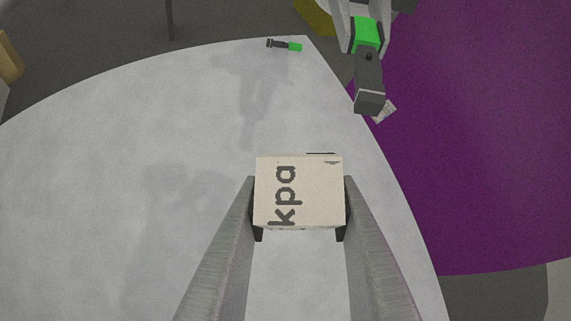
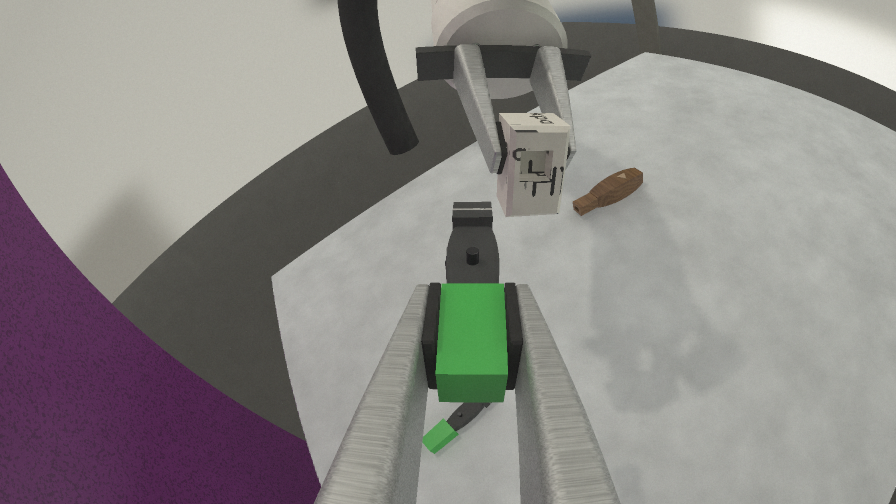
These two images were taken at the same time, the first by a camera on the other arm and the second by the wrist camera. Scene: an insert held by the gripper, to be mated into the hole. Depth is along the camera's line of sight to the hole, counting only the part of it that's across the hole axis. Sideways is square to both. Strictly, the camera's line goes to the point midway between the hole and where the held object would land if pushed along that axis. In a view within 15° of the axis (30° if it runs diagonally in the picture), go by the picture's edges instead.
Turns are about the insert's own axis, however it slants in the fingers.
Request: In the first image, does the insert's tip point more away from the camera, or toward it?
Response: toward
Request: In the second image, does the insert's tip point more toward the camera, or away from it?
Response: away
